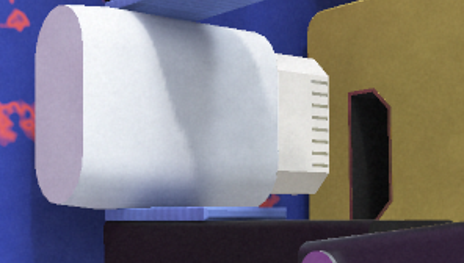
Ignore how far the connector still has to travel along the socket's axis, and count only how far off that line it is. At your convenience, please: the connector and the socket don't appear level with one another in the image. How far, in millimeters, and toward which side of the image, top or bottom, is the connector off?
Toward the top, 4 mm
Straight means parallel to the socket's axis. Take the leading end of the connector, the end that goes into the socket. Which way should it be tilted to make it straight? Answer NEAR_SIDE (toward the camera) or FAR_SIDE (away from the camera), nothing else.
FAR_SIDE
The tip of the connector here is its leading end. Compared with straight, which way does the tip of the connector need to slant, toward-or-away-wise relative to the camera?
Away from the camera
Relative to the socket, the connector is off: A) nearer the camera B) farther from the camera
B
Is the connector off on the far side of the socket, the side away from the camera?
Yes
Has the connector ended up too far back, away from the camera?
Yes
